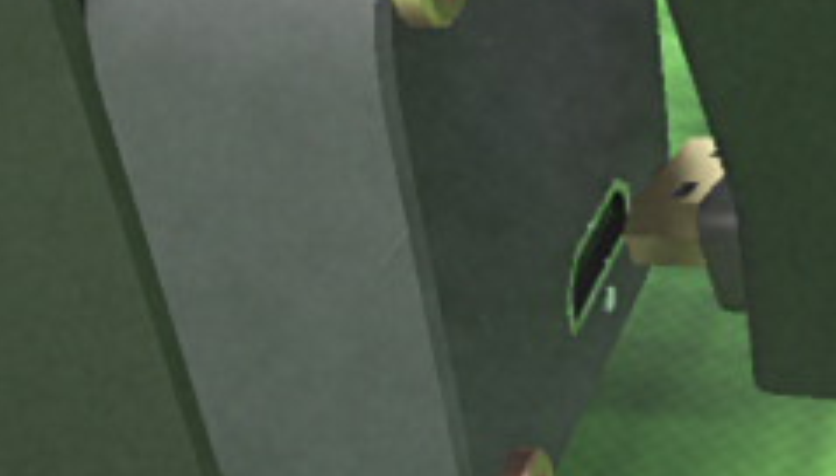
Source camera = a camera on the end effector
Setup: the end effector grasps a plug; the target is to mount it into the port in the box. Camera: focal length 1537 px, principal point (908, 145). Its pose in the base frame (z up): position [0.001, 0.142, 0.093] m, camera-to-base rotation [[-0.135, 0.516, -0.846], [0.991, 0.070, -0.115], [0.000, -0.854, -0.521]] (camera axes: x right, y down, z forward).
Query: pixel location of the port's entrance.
(599, 246)

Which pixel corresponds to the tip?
(666, 192)

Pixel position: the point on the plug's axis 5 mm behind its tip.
(719, 194)

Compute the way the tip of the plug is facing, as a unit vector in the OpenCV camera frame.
[-0.91, -0.02, 0.41]

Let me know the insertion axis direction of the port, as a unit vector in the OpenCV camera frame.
[-0.99, -0.07, 0.12]

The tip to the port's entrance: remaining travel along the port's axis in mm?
5 mm

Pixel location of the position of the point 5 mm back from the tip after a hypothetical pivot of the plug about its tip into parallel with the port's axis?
(726, 196)

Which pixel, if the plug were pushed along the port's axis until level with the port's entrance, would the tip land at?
(611, 187)

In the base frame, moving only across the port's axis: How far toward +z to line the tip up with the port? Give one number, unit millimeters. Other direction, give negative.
-3

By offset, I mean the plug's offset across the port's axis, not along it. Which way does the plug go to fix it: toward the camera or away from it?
Toward the camera, 2 mm.

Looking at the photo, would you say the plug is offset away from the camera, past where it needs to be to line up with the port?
Yes

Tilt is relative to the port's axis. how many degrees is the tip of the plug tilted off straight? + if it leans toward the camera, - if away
-18°

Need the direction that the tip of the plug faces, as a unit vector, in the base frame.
[-0.24, -0.95, -0.20]

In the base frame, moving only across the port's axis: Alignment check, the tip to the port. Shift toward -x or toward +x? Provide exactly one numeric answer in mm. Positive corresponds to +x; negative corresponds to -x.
4

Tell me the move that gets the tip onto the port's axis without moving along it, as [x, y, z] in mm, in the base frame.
[4.1, 0.0, -3.0]

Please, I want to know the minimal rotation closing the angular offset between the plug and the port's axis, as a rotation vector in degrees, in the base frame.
[-12, 0, 14]

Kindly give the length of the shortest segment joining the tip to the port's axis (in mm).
5 mm
